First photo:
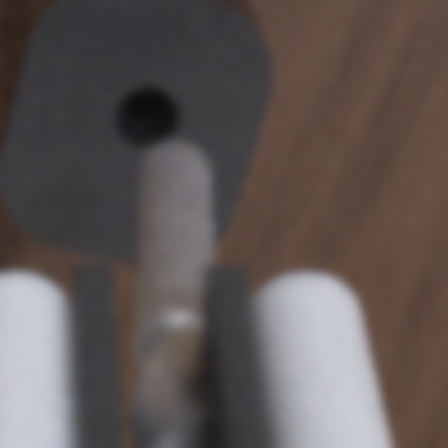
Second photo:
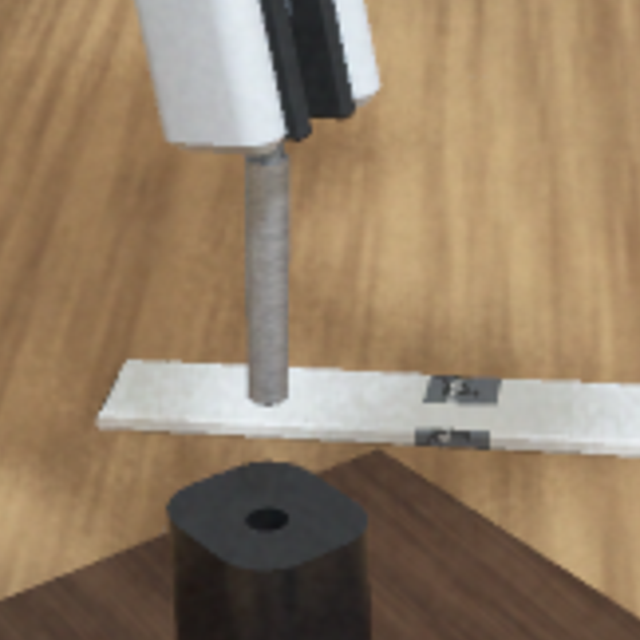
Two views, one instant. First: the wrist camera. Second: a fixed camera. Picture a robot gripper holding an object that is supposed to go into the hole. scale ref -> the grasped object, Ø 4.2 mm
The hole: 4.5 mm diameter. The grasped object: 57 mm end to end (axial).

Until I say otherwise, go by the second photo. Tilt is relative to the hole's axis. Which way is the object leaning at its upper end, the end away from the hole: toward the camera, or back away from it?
Back away from it

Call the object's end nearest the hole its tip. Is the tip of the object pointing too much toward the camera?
Yes

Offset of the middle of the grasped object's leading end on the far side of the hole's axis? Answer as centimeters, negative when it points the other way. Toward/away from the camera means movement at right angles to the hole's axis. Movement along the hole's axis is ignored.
-0.16

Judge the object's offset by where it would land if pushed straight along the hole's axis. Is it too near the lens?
Yes

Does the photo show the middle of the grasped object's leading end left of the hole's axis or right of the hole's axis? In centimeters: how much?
0.07 cm right

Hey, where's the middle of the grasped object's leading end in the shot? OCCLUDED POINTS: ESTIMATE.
(267, 398)

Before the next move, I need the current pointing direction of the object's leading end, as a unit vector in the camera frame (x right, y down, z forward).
[-0.02, 0.91, 0.42]

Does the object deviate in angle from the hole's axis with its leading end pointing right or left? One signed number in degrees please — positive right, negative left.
-3

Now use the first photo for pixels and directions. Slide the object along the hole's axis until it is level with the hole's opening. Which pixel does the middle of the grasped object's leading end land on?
(158, 94)

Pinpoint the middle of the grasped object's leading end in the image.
(174, 172)

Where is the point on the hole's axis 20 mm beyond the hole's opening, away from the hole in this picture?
(168, 228)

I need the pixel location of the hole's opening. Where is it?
(147, 117)

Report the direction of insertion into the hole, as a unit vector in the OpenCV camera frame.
[0.00, -0.41, 0.91]

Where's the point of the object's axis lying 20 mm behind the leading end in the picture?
(175, 307)

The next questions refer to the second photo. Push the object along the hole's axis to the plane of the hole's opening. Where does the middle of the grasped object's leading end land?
(274, 527)

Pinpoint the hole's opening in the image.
(267, 519)

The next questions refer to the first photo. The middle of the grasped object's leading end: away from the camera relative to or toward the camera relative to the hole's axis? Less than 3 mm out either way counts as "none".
none
